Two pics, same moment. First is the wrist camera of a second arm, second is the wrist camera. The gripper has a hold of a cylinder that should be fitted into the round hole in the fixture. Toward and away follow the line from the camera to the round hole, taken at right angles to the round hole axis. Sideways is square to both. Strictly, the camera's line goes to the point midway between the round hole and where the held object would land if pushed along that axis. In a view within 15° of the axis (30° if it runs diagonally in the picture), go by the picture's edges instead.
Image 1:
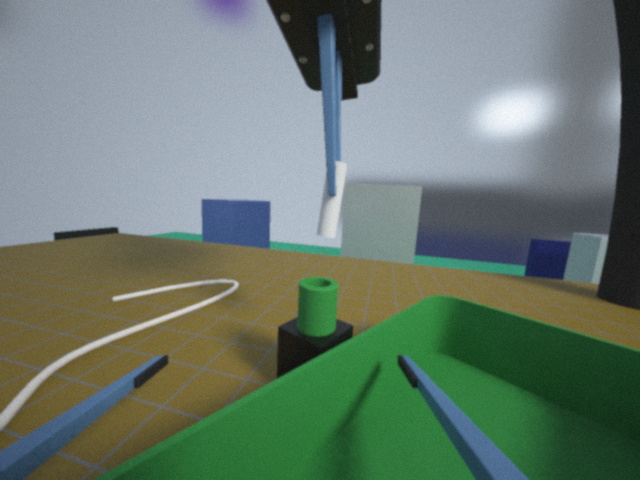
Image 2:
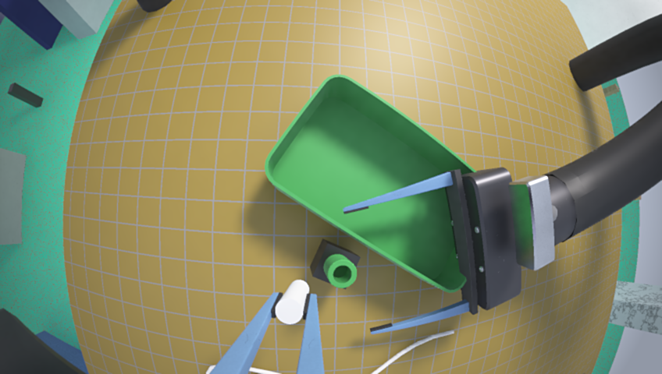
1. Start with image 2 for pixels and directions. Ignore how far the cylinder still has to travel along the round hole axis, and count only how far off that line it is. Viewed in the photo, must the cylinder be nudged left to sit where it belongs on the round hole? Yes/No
No
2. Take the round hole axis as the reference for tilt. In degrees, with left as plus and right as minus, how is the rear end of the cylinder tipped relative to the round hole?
+4°
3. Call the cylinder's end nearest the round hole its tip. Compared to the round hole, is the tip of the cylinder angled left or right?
Right.
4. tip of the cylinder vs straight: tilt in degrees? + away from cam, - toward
+7°
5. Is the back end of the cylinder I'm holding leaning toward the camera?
Yes.
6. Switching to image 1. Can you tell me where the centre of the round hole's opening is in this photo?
(318, 282)
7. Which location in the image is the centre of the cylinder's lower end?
(325, 236)
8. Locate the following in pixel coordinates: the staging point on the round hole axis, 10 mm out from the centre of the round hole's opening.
(319, 263)
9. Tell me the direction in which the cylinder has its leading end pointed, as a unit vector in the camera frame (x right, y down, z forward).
[-0.16, 0.98, 0.07]
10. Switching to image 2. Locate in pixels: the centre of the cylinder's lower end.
(299, 289)
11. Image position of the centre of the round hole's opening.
(342, 274)
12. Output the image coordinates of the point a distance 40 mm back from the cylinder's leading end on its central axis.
(290, 308)
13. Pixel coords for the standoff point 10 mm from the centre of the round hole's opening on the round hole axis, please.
(345, 278)
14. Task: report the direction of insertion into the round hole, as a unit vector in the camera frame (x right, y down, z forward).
[-0.13, 0.11, 0.99]
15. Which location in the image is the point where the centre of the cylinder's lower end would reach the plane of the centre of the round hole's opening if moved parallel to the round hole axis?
(298, 280)
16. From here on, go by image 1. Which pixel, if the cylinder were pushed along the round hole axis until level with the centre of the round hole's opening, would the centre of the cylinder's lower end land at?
(324, 267)
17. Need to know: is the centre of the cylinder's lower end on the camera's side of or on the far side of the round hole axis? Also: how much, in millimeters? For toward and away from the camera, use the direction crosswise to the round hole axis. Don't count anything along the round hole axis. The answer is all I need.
far side, 29.4 mm
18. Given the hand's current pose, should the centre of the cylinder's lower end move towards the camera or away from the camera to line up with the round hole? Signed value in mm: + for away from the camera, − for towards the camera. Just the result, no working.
-29.4
